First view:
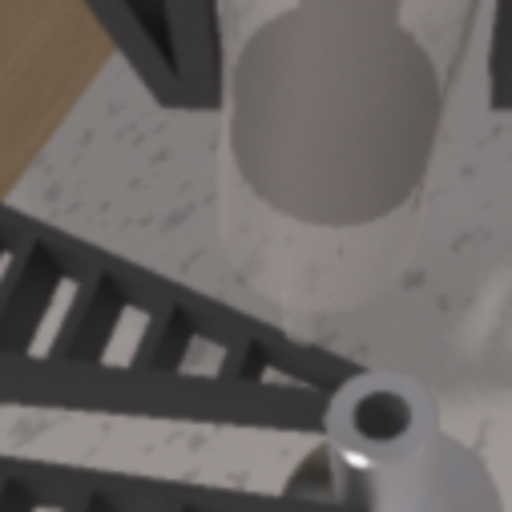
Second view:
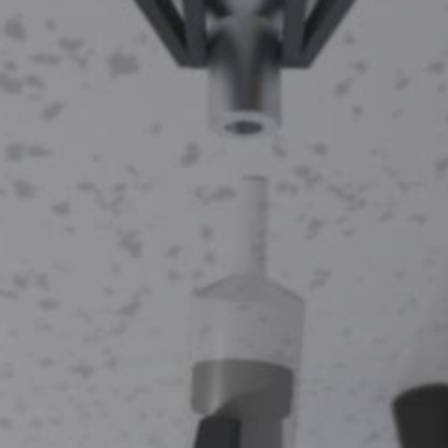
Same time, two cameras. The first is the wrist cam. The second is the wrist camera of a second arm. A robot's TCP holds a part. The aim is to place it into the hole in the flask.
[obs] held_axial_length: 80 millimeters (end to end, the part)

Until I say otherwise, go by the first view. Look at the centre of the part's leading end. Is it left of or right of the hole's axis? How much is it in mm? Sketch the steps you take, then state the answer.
Tip at (303, 326), hole at (381, 416)
Gap along the axis ≈ 10.3 mm
Pushed straight in, it lands at (312, 387)
Its miss has a component of 66.5 px left
Scale that way ≈ 9.65 px/mm
Offset = 66.5 / 9.65 = 6.9 mm
Answer: left, 6.9 mm
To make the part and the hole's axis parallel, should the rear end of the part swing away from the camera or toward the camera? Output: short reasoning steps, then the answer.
If it were straight, the part would be seen about 37° from end-on
It's seen about 30° from end-on
Its rear end leans 37 - 30 = 7° toward the camera, so its tip points away from the camera
Answer: away
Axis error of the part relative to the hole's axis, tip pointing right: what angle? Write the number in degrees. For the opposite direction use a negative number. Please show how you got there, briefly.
Tip at (303, 326)
30 mm back along its center line: (332, 125)
If it were straight, that would be at (269, 87)
The difference has a component of 58.9 px right
At about 13.04 px/mm, that's 58.9 / 13.04 = 4.5 mm
Its rear end leans asin(4.5 / 30) = 9° that way, so its tip points left
Answer: -9
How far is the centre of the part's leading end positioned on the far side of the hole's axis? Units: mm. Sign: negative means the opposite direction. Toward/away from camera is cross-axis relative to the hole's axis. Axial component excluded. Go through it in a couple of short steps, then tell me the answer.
The first view: tip at (303, 326), hole at (381, 416)
The second view: tip at (254, 177), hole at (244, 128)
Let g be the gap along the axis, d the offset away from the first view's camera, and s the offset to the right in the first view
s ≈ -6.9 mm
In the first view it looks 9.1 mm out along the axis: 0.55 g + 0.84 d + 0.04 s = 9.1
In the second view it looks 6.9 mm out along the axis: 0.94 g - 0.13 d + 0.32 s = 6.9
Solving: g = 10.3 mm, d = 4.4 mm
Answer: 4.4
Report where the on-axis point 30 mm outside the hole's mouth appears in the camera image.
(369, 214)
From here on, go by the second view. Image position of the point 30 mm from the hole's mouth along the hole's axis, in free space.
(245, 317)
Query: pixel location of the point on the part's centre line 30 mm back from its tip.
(242, 381)
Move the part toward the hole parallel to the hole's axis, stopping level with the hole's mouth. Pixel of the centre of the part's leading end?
(254, 107)
